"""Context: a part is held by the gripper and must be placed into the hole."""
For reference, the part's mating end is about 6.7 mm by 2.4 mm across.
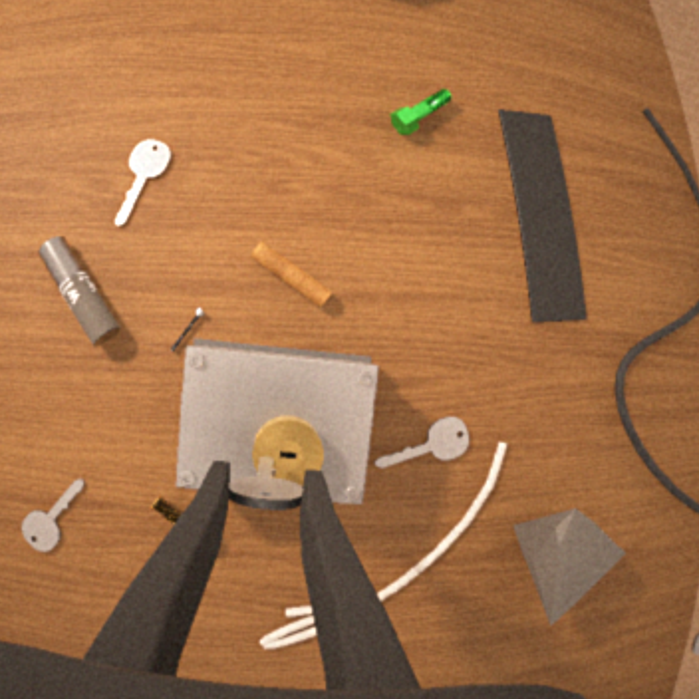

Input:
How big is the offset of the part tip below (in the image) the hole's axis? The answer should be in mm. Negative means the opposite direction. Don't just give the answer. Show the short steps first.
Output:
Tip at (267, 459), hole at (288, 455)
Gap along the axis ≈ 8.4 mm
Pushed straight in, it lands at (268, 454)
Its miss has a component of 0.7 px up in the image
Scale that way ≈ 2.29 px/mm
Offset = 0.7 / 2.29 = 0.3 mm
So: -0.3

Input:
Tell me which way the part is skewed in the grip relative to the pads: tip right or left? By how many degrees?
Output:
0 deg
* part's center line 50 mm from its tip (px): (265, 497)
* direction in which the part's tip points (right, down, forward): [-0.09, -0.01, 1.00]
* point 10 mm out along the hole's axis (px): (288, 460)
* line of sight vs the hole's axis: 13 deg
